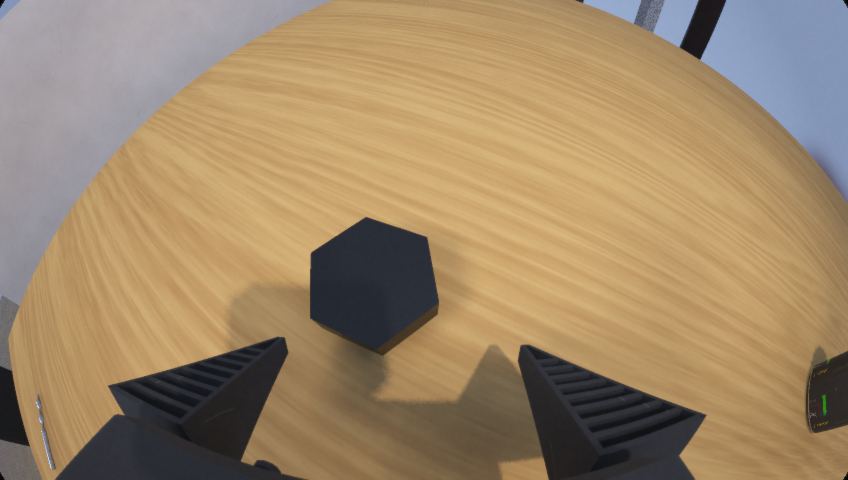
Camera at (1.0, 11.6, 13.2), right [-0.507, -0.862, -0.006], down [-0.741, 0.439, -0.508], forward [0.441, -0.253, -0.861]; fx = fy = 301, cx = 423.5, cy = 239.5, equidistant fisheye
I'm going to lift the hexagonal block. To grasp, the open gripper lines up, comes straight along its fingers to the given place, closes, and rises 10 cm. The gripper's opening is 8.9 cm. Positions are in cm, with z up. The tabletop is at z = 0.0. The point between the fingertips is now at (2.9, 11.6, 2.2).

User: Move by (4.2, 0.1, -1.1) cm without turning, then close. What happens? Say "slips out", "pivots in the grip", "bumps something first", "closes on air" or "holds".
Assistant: holds

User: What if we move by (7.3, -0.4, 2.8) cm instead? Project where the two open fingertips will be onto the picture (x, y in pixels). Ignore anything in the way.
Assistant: (228, 174) and (427, 165)

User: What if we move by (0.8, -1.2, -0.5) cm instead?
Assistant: (308, 318) and (526, 322)

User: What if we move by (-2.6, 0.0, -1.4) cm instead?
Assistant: (324, 405) and (542, 406)
